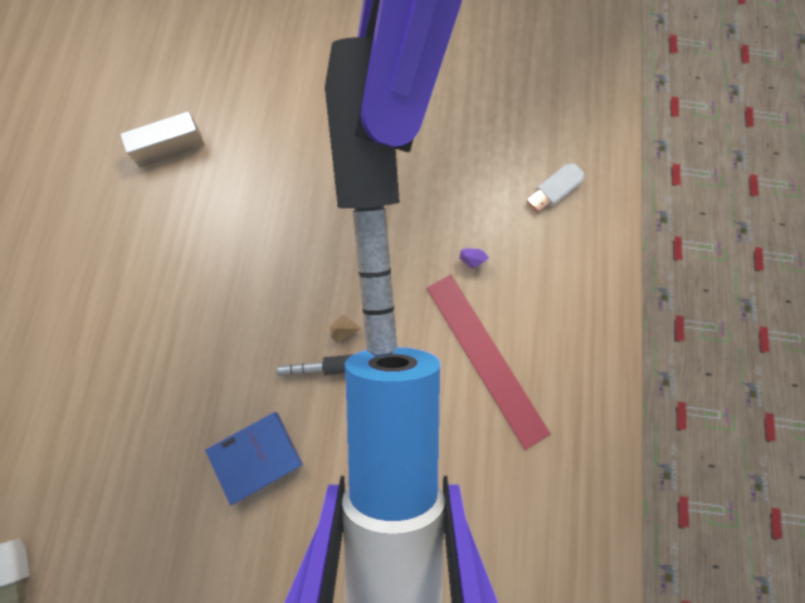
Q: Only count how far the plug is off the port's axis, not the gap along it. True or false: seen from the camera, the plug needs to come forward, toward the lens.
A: False

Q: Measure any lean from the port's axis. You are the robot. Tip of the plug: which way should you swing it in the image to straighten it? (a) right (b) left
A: b

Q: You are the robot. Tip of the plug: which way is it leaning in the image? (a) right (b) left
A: a

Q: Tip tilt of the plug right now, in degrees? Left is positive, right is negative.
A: -4°

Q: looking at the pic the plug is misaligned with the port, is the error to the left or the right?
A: to the left

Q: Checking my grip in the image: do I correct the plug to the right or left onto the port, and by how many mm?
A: Right, 2 mm

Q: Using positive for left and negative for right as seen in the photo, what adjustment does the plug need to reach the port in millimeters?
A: -2 mm
